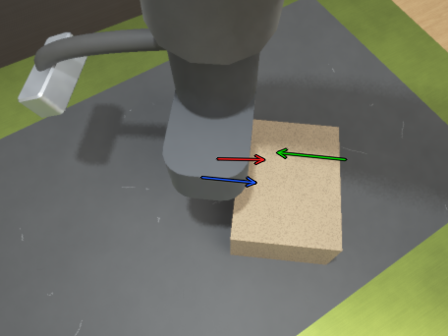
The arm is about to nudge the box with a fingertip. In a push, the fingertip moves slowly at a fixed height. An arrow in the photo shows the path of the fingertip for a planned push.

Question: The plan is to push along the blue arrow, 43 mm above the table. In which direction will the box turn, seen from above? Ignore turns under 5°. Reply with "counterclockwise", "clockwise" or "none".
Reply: none
